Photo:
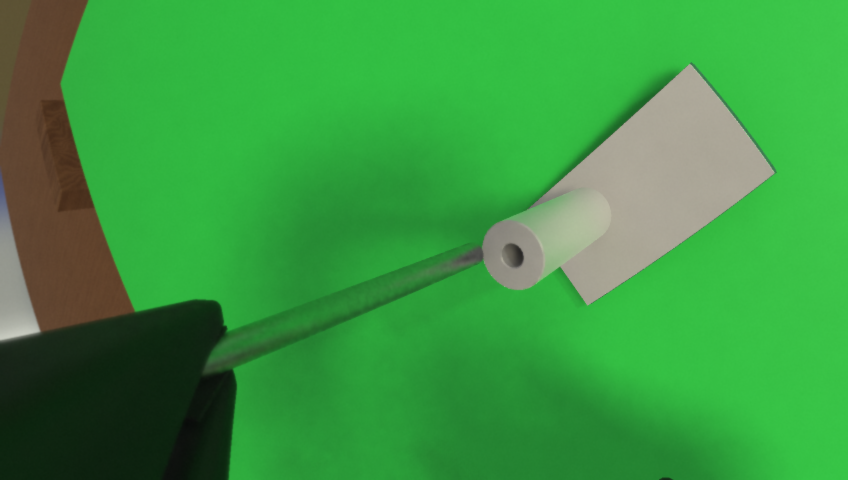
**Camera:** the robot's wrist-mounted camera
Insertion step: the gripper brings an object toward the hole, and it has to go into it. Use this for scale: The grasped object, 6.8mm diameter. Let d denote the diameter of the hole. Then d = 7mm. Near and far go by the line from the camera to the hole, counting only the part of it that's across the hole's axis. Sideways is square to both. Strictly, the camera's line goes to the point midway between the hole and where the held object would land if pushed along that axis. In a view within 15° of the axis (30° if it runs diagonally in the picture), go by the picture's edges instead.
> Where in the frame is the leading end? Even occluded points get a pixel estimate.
(473, 253)

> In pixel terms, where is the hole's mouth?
(511, 256)

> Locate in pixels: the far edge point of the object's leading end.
(465, 257)

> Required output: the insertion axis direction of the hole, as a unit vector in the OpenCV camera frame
[0.63, -0.25, 0.74]

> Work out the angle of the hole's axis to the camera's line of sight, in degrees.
34

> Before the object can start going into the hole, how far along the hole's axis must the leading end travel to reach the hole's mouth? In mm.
1.2 mm

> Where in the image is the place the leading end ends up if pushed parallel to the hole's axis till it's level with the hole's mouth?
(475, 252)

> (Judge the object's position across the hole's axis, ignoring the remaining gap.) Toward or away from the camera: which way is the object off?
Away from the camera

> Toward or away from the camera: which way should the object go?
Toward the camera

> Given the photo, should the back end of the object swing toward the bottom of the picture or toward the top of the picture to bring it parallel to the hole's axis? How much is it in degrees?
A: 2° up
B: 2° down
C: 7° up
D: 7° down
B

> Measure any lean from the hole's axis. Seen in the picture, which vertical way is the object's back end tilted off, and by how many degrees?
Up, 2°

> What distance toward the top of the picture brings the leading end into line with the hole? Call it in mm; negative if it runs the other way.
-5.7

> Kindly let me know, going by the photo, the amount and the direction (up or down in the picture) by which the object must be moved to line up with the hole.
Down, 5.7 mm
